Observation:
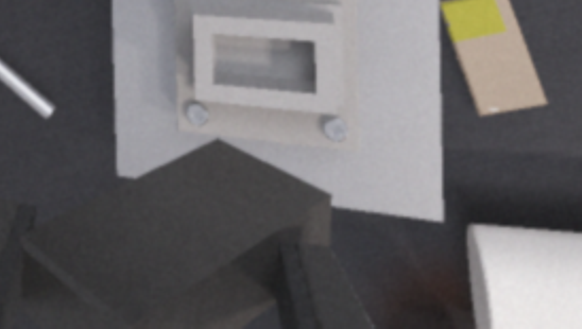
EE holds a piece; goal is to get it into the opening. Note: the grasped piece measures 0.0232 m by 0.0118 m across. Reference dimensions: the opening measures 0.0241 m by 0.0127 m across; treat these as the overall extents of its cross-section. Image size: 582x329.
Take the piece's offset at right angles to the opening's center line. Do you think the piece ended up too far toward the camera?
No
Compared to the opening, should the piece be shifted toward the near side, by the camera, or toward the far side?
Toward the near side, 5.6 mm.
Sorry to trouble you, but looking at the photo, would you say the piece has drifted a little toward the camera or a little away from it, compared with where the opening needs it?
away
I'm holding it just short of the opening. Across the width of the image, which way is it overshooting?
To the right.
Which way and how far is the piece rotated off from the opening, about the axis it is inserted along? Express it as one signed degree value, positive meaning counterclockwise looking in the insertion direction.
-4°
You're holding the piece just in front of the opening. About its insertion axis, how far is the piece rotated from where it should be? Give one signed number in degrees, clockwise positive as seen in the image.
+4°
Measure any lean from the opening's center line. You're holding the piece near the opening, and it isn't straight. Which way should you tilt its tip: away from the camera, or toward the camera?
away
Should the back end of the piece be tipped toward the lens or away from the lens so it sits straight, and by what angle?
Toward the lens, 6°
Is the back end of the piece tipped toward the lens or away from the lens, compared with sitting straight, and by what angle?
Away from the lens, 6°
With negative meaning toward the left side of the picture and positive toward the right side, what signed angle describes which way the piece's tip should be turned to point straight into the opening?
-31°
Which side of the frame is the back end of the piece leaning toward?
Left
